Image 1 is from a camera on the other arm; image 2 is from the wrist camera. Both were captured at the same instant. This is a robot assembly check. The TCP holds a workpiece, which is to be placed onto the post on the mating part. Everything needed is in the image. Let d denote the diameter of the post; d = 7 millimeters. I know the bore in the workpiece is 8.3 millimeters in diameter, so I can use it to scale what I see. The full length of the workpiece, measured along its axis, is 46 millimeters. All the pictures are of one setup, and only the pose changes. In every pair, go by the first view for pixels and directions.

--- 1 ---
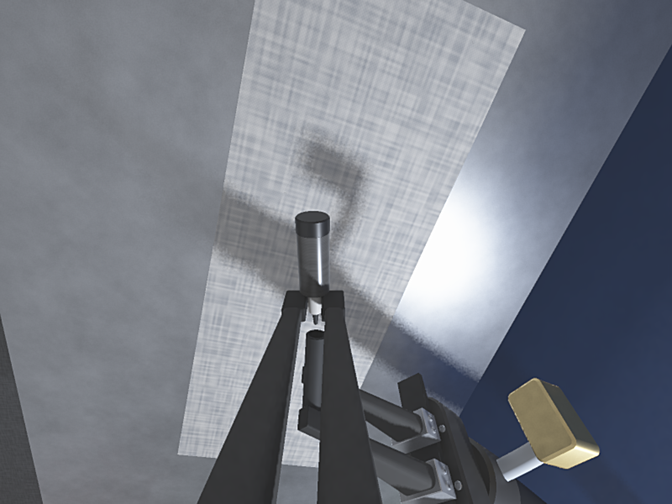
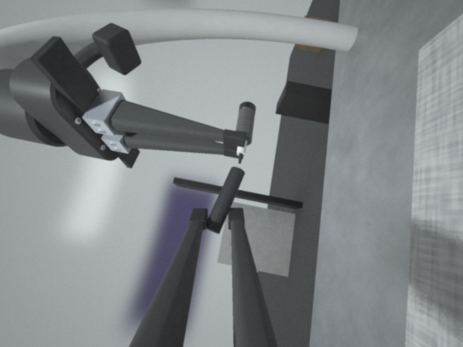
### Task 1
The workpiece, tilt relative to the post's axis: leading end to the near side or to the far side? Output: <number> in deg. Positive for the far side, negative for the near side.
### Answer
14
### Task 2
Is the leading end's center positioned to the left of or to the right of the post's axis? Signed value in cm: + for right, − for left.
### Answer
0.0
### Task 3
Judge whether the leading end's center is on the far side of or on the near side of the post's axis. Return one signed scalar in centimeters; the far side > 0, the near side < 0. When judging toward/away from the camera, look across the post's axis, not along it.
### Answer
0.0
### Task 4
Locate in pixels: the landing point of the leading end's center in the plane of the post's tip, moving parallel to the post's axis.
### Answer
(316, 323)

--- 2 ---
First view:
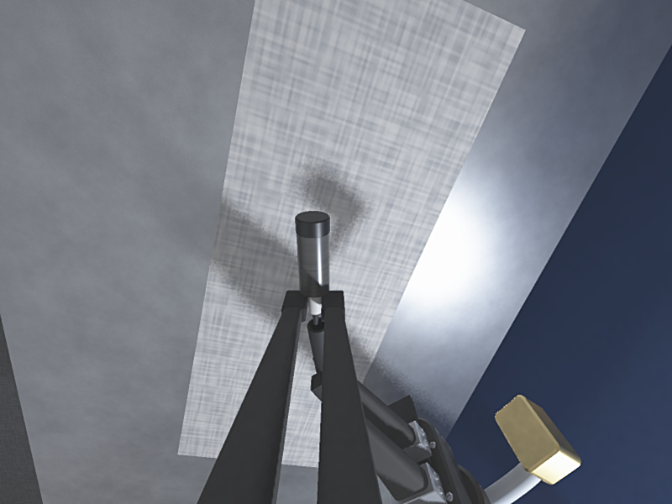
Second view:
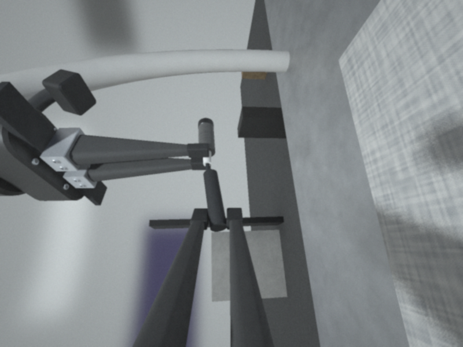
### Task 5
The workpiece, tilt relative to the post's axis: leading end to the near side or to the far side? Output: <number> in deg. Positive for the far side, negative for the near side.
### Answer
-5
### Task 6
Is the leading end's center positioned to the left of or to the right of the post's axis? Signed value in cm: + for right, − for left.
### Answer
0.1
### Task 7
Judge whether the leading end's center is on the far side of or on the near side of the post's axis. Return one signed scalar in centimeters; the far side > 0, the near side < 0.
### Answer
0.2
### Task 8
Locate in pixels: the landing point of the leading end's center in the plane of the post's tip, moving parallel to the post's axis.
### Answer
(317, 320)
